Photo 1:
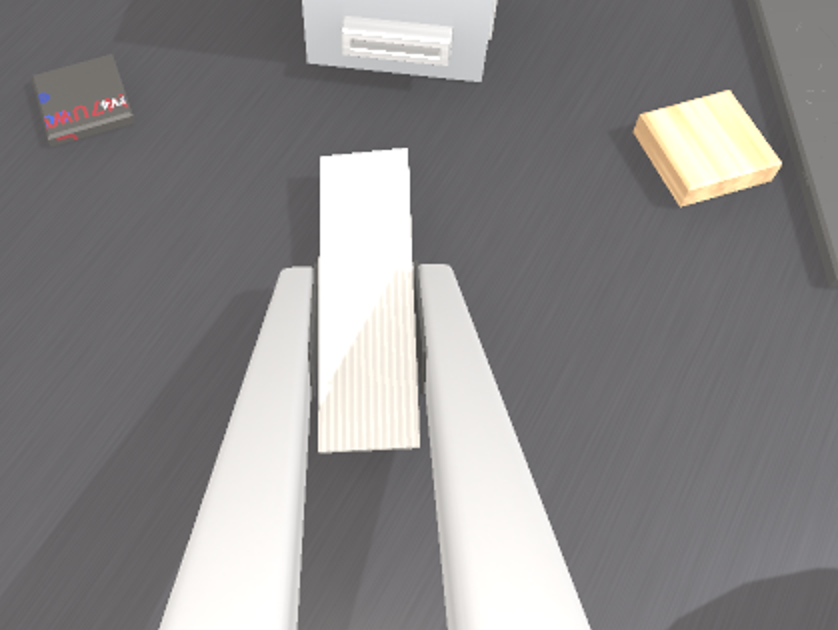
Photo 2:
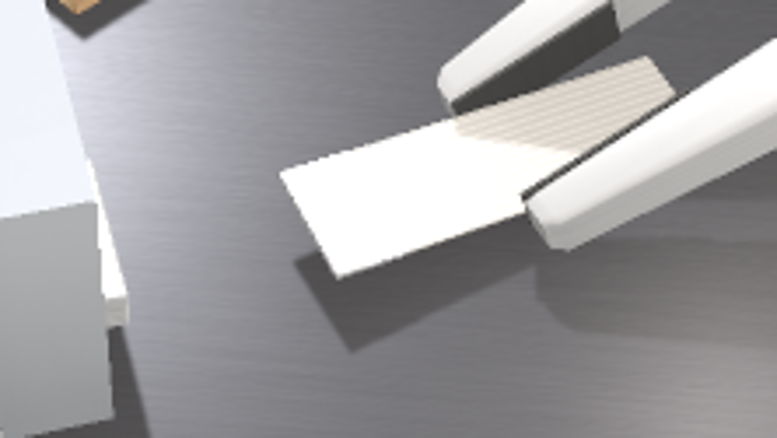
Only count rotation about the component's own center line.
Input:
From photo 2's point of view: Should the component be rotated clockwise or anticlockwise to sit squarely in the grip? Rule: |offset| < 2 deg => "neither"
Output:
Anticlockwise
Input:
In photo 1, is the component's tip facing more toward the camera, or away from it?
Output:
Away
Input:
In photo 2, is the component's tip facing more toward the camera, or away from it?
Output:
Toward
